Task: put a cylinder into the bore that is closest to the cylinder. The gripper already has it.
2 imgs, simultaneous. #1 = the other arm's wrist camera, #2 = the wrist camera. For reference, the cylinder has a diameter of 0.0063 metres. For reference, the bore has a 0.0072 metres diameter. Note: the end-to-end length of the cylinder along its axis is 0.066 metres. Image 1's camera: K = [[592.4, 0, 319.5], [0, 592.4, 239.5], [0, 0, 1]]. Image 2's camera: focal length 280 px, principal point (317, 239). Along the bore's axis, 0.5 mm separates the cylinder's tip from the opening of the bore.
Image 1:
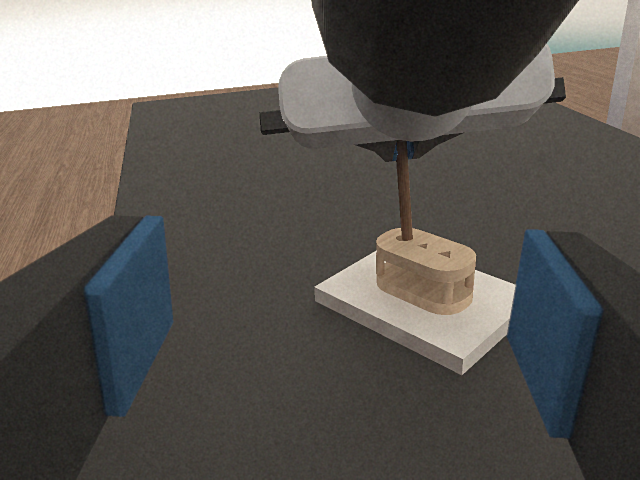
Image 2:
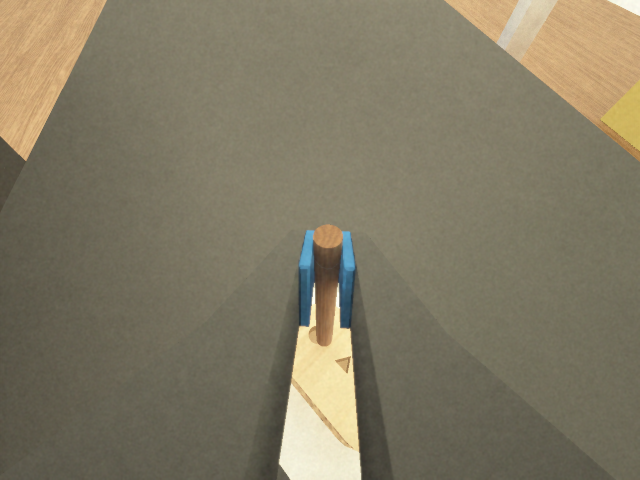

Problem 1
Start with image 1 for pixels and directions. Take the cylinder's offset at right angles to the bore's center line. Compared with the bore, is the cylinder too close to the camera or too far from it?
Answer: Too close
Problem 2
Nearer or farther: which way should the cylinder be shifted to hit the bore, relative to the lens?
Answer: Farther
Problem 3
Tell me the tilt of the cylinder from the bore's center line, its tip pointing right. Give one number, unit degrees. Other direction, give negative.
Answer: +5
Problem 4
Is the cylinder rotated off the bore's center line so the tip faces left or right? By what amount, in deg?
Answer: right, 5°
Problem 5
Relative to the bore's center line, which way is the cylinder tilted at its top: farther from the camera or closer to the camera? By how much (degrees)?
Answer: farther, 3°
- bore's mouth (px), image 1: (402, 238)
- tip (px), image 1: (407, 238)
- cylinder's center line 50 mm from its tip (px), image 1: (401, 153)
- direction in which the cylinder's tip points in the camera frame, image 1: [0.12, 0.91, 0.40]
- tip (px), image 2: (324, 338)
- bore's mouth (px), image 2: (317, 334)
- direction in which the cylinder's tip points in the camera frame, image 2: [0.01, 0.61, 0.79]
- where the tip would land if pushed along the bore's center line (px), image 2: (324, 338)
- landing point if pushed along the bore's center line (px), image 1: (407, 239)
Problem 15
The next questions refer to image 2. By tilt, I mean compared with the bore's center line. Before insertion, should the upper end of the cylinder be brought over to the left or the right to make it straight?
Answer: right
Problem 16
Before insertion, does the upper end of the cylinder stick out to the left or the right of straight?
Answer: left
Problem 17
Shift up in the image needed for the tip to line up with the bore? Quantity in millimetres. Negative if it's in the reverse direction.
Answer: +1.6
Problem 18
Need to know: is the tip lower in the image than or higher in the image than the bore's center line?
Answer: lower
